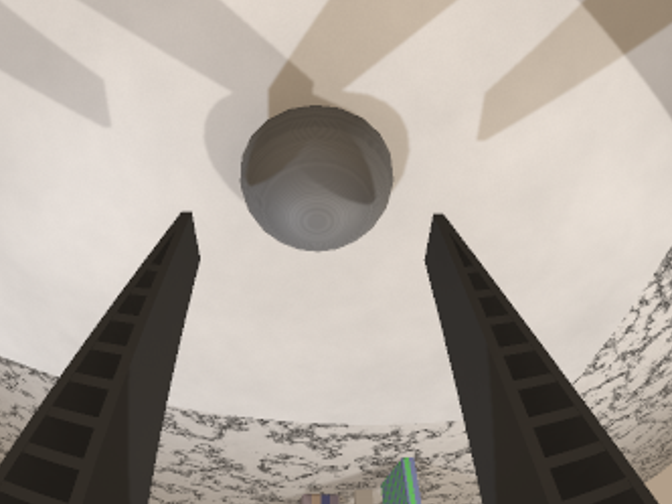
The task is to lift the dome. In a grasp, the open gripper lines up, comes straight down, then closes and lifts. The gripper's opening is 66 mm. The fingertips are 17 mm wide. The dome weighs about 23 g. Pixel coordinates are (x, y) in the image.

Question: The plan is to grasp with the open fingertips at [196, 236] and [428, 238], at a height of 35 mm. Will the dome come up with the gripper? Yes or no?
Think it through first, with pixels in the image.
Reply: Way in: clear.
Between the pads: nothing. They close 9 mm short of it.
Answer: No
